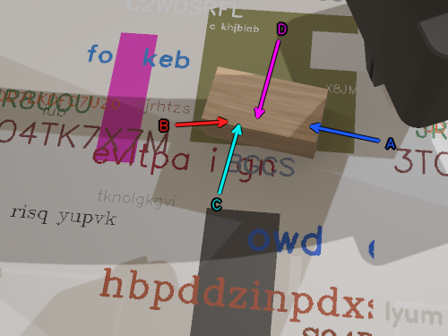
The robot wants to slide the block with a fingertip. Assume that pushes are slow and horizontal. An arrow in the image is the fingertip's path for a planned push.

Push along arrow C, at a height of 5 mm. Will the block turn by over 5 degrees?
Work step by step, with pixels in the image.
The push goes from (219, 192) to (238, 125).
In the image, it goes mostly up.
The center of mass is at (265, 112). Projected to the push's height, it's at (265, 118).
The push's line passes left of the center of mass.
Pushing up, left of the center of mass, turns it clockwise.
Answer: Yes.
